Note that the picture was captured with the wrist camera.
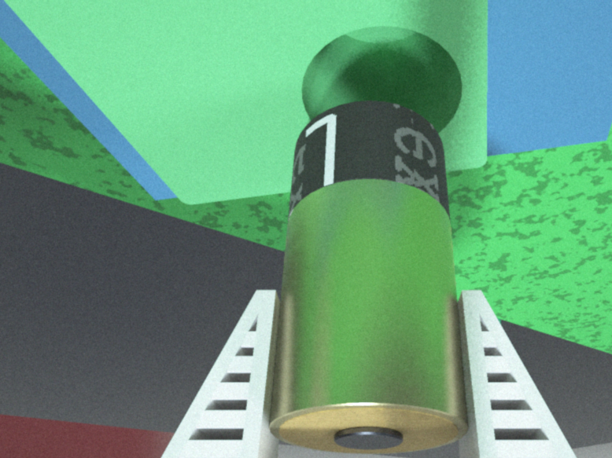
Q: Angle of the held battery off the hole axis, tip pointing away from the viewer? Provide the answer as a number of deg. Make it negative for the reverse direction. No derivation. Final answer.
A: 3
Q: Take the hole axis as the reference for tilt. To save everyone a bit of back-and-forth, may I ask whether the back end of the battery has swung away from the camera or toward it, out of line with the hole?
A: Toward
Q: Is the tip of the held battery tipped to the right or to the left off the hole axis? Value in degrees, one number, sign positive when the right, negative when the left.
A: 0
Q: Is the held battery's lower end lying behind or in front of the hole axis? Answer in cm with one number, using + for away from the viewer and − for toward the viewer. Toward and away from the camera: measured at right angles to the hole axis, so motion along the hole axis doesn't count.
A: 0.48
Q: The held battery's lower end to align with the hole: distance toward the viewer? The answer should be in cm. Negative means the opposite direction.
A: 0.48
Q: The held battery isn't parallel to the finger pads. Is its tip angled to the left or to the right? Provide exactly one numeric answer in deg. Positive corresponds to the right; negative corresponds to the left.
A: 0
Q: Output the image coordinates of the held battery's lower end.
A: (369, 159)
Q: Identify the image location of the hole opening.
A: (381, 98)
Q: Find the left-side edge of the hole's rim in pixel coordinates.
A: (302, 99)
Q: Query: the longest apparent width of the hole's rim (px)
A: 160
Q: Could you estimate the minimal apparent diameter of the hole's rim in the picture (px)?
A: 126
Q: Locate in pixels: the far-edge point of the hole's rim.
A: (381, 152)
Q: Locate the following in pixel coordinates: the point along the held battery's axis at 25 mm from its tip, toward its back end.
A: (369, 254)
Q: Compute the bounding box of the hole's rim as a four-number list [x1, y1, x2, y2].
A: [301, 26, 461, 152]
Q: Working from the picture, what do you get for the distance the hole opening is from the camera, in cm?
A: 12.5 cm
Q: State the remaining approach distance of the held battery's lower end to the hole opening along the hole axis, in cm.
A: 1.34 cm
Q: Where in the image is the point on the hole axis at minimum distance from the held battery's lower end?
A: (382, 144)
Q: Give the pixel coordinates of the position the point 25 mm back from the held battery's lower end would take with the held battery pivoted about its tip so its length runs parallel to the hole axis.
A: (369, 257)
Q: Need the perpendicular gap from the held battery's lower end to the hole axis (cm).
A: 0.56
